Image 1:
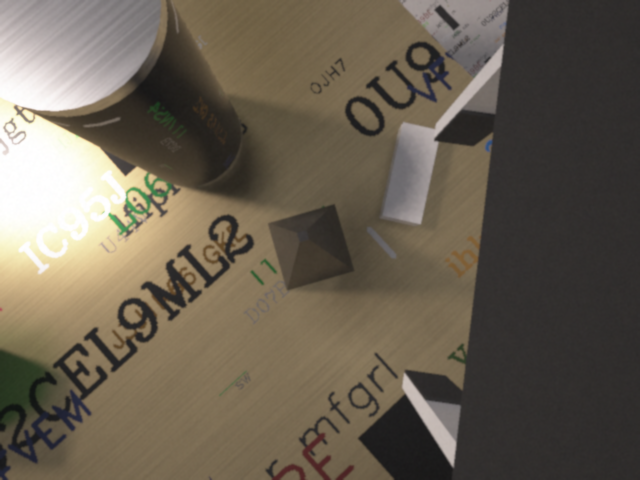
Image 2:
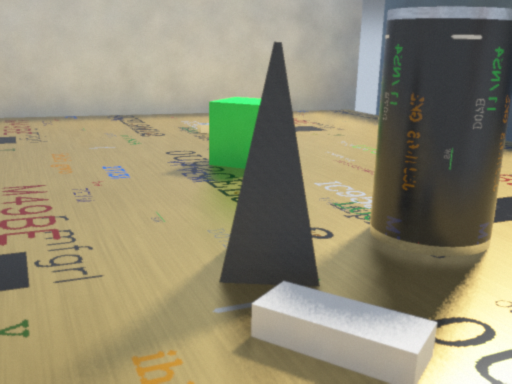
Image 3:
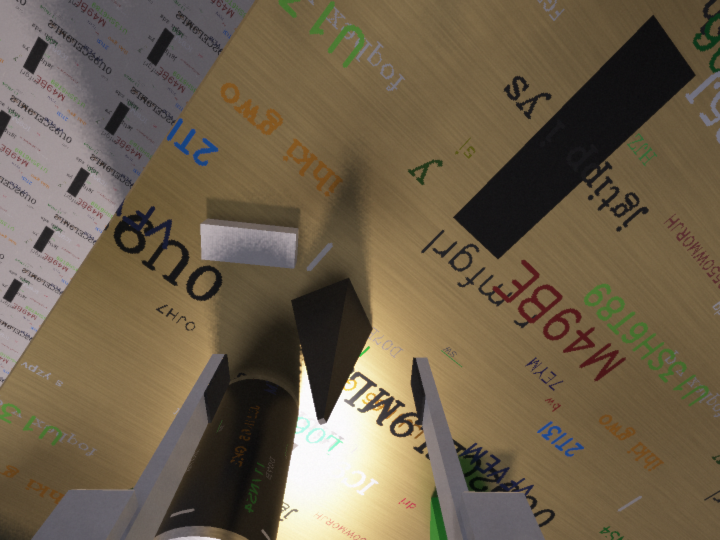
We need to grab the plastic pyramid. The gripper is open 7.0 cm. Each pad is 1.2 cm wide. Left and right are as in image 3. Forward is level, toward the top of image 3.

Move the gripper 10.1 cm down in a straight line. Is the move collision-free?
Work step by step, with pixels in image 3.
Path of the gripper's tip: (320, 369) to (333, 270)
Height above the table: 12.2 cm to 2.0 cm
Nothing is in the way.
Answer: Yes
